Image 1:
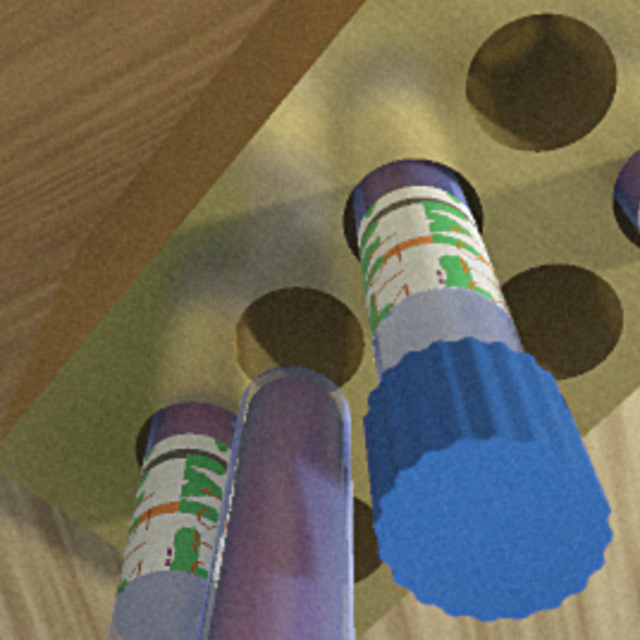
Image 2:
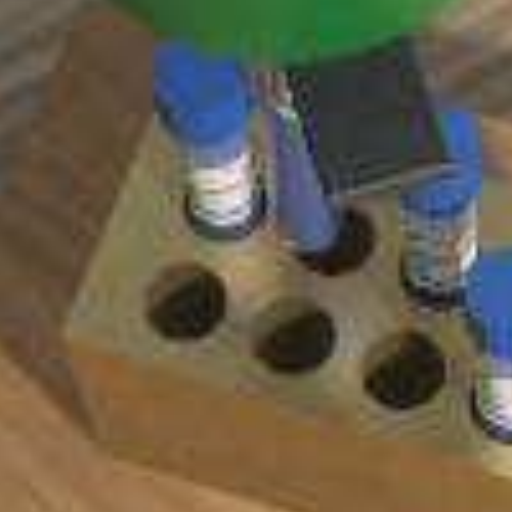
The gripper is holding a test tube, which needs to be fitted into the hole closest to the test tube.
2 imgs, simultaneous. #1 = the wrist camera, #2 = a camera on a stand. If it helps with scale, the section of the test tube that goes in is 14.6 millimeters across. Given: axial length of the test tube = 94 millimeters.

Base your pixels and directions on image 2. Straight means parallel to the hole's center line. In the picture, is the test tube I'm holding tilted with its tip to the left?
Yes
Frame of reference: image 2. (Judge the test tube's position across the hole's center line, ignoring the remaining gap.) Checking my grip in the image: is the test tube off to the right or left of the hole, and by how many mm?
Left, 5.2 mm
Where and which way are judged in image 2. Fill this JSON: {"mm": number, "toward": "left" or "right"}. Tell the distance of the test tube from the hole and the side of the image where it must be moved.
{"mm": 5.2, "toward": "right"}
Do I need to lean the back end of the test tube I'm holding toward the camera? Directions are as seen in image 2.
Yes.
